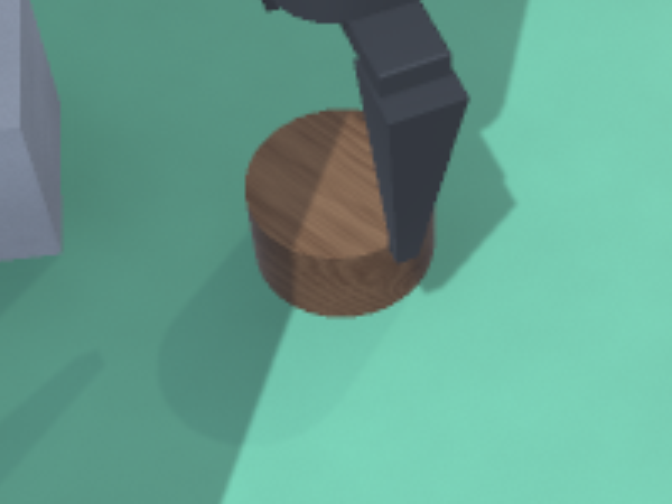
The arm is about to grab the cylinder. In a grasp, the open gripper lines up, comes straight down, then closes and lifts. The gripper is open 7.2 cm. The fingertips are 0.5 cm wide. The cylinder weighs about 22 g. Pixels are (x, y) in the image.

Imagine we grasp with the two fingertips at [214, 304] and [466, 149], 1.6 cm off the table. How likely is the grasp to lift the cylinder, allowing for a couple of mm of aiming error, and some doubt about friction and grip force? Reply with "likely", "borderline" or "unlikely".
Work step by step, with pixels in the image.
Way in: clear.
The fingers overlap it by 0.8 cm from their tips.
Width at the pads: 4.2 cm
Once gripped, the pads press on it about 10° from head-on.
Weight: about 22 g
Center of mass: [342, 212], 0.6 cm horizontally from the middle of where it's gripped
The pads can hold that.
Answer: likely
